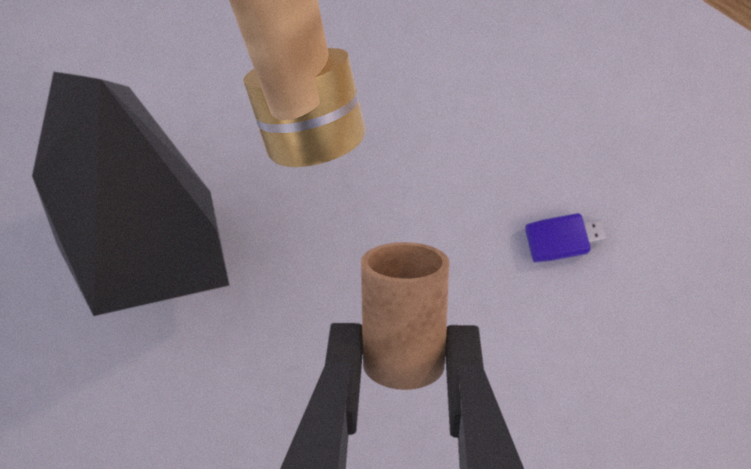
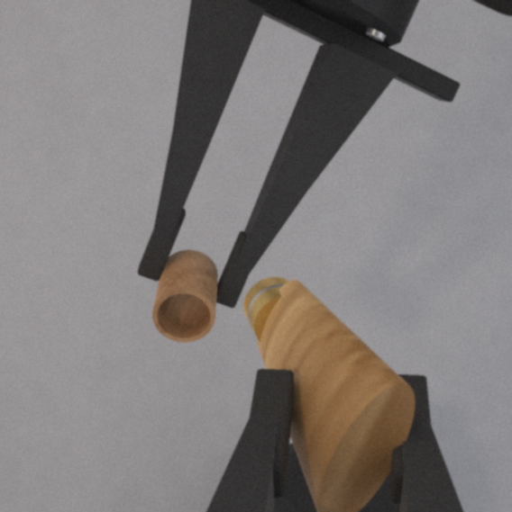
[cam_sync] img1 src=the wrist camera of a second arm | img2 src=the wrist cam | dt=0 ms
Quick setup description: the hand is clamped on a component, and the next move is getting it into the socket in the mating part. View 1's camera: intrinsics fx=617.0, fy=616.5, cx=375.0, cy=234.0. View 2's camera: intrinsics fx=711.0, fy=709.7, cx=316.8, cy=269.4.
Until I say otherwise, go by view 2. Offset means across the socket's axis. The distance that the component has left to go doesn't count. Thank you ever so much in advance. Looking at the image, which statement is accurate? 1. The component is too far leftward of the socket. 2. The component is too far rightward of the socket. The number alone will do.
2
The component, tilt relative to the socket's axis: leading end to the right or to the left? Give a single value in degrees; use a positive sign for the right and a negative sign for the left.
-13
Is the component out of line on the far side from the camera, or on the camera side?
On the camera side, 24.0 mm.
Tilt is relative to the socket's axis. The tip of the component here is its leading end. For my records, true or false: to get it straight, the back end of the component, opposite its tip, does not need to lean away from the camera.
False
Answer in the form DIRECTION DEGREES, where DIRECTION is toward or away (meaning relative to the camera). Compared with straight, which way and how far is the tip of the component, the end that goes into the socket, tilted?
away 5
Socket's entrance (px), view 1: [405, 260]
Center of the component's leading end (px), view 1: [317, 144]
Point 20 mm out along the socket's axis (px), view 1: [406, 159]
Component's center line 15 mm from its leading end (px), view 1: [284, 25]
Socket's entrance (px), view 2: [183, 316]
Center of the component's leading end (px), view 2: [270, 301]
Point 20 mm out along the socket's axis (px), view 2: [178, 359]
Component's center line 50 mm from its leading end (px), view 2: [354, 438]
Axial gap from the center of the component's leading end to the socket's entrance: 31.3 mm
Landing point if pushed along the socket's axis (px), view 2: [266, 240]
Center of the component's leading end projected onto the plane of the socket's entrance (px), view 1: [327, 350]
